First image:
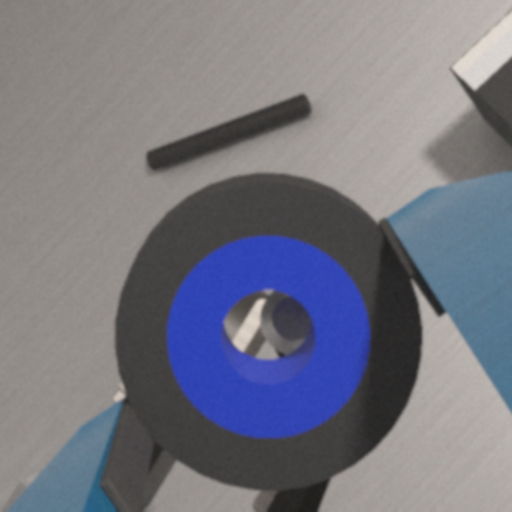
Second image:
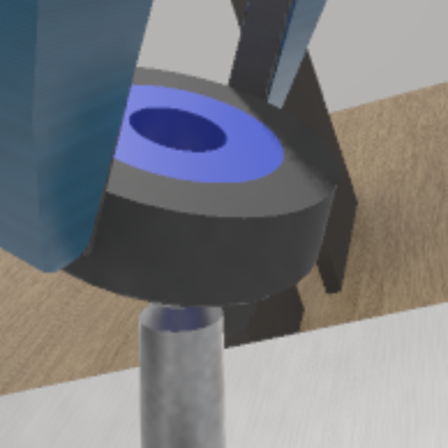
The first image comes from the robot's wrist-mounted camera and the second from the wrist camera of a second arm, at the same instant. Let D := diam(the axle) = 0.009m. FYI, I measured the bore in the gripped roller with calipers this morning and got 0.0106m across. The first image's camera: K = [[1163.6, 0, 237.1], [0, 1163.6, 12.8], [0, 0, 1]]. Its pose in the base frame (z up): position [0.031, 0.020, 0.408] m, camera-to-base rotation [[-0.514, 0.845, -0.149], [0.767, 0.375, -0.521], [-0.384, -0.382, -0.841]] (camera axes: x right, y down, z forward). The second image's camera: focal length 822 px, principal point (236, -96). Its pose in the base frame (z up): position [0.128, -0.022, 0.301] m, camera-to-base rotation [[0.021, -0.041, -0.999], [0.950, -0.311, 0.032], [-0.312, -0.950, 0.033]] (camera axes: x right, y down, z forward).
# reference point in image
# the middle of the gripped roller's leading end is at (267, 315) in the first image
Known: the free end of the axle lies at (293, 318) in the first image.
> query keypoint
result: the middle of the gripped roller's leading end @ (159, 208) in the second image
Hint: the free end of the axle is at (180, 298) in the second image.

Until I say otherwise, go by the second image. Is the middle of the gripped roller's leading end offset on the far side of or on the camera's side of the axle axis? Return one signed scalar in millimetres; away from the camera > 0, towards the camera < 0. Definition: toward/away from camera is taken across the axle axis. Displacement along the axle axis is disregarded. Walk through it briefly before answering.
Leading end at (159, 208), axle at (180, 298)
Gap along the axis ≈ 9.8 mm
Pushed straight on, it lands at (161, 304)
Its miss has a component of 4.9 px towards the camera
Scale that way ≈ 3.5 px/mm
Offset = 4.9 / 3.5 = 1.4 mm
Answer: -1.4
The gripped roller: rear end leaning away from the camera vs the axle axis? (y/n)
no
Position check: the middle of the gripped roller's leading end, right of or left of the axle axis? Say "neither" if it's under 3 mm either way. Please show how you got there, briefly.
Leading end at (159, 208), axle at (180, 298)
Gap along the axis ≈ 9.8 mm
Pushed straight on, it lands at (161, 304)
Its miss has a component of 19.4 px left
Scale that way ≈ 9.43 px/mm
Offset = 19.4 / 9.43 = 2.1 mm
Answer: neither
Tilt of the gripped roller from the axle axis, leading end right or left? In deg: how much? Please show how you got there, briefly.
Leading end at (159, 208)
10 mm back along its center line: (180, 120)
If it were straight, that would be at (158, 112)
The difference has a component of 21.9 px right
At about 9.41 px/mm, that's 21.9 / 9.41 = 2.3 mm
Its rear end leans asin(2.3 / 10) = 13° that way, so its leading end points left
Answer: 13° left
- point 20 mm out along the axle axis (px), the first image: (281, 306)
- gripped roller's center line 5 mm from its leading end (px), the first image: (267, 327)
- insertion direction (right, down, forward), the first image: [0.12, 0.31, 0.94]
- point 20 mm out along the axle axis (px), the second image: (176, 108)
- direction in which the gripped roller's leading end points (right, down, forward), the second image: [-0.23, 0.97, 0.12]
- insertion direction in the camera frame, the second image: [0.03, 0.99, -0.10]
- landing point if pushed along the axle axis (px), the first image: (274, 320)
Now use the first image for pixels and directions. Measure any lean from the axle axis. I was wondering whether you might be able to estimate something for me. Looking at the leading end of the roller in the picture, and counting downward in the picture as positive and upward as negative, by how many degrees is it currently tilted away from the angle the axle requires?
-19°
